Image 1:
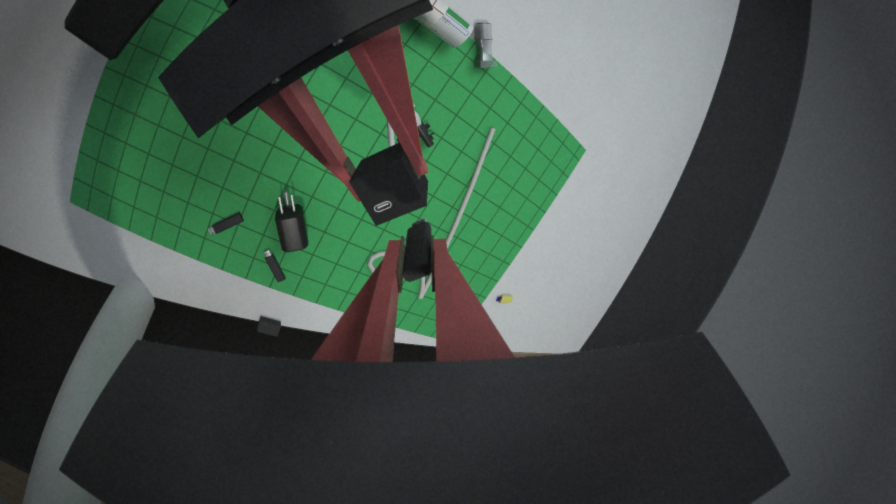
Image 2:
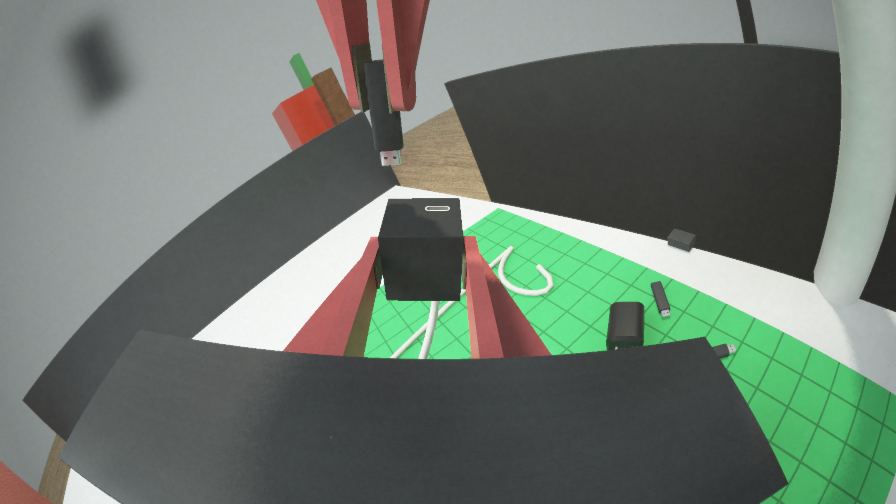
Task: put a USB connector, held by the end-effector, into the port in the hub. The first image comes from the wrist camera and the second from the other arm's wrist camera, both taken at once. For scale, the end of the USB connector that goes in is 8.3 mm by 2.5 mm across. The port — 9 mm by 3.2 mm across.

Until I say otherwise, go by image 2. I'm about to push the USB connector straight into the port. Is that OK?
No. Swing the USB connector's rear end 3° to the right and 3° away from the viewer, pivoting on its leading end. Shift the USB connector 17.8 mm to the right and 10.0 mm toward the viewer. Then push it straight in.
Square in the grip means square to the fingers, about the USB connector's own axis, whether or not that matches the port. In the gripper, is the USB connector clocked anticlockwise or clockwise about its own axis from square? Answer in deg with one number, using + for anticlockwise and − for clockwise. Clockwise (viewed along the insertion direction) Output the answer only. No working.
23
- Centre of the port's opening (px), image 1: (382, 206)
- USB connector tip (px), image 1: (419, 222)
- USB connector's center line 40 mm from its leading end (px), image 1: (416, 269)
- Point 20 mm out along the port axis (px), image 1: (377, 226)
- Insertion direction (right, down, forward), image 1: [-0.01, -0.58, 0.81]
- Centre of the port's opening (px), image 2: (437, 208)
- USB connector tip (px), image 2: (391, 163)
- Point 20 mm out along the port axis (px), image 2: (437, 162)
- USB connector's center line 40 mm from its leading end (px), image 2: (379, 67)
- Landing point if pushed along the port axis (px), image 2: (394, 199)
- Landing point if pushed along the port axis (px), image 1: (421, 206)
